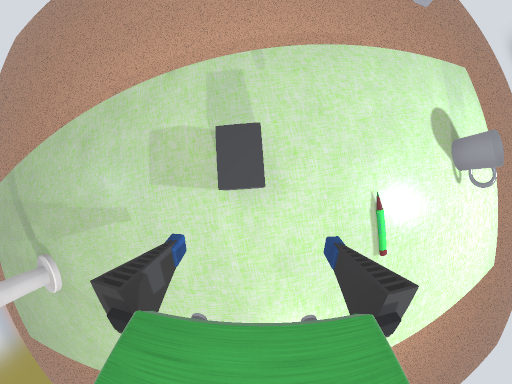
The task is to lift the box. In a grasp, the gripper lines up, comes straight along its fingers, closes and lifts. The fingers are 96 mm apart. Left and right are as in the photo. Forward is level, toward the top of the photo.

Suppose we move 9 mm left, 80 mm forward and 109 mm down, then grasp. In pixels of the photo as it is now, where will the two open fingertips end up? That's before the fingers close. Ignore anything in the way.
(209, 155) and (287, 156)

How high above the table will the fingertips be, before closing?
17 mm

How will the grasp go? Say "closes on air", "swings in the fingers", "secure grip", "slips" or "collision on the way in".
secure grip

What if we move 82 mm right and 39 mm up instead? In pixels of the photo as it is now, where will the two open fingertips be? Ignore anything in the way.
(323, 263) and (444, 245)

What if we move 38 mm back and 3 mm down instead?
(191, 290) and (319, 291)
